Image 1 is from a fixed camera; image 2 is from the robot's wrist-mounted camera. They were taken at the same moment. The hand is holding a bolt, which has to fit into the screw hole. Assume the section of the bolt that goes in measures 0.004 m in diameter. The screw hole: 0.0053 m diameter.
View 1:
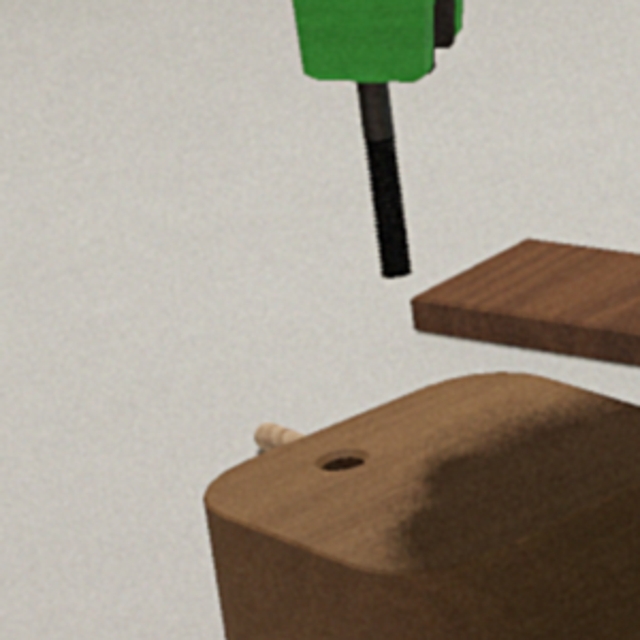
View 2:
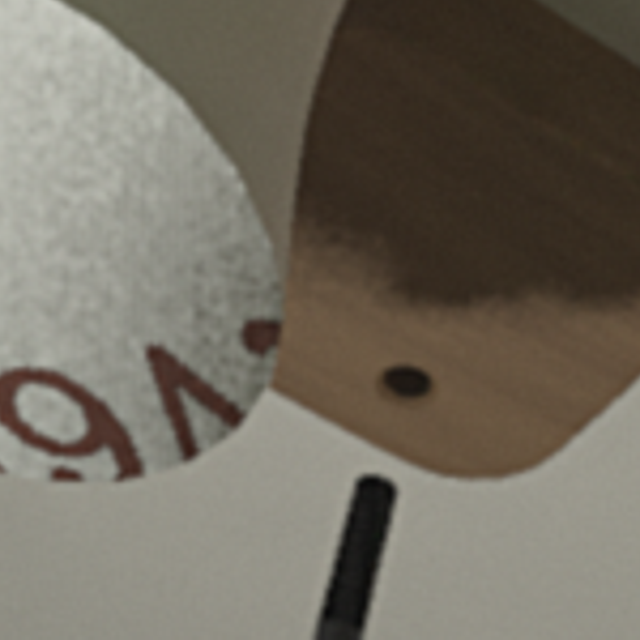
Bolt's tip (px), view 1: (396, 274)
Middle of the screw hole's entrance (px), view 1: (342, 460)
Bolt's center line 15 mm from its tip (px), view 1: (381, 154)
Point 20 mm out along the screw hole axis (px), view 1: (321, 308)
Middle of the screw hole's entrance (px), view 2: (407, 386)
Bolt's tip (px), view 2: (377, 486)
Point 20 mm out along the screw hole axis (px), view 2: (385, 523)
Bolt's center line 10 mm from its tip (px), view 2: (355, 569)
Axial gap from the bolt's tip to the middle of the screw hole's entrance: 24.2 mm
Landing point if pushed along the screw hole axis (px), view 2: (405, 317)
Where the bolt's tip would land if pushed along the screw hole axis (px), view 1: (421, 459)
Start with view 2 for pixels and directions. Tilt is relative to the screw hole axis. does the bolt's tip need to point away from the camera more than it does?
yes
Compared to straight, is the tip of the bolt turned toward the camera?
Yes
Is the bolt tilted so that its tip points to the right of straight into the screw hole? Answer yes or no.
yes
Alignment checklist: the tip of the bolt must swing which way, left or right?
left
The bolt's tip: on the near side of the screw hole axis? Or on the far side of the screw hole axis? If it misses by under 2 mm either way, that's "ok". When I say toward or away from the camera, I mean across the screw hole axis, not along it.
Near side
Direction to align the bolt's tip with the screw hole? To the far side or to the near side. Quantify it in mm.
10.0 mm to the far side
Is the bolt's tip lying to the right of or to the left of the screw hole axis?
Left
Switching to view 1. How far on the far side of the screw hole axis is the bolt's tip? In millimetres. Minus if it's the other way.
-3.7
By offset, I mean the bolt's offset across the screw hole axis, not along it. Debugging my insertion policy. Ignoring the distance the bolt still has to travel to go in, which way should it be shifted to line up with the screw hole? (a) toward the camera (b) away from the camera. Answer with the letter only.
b
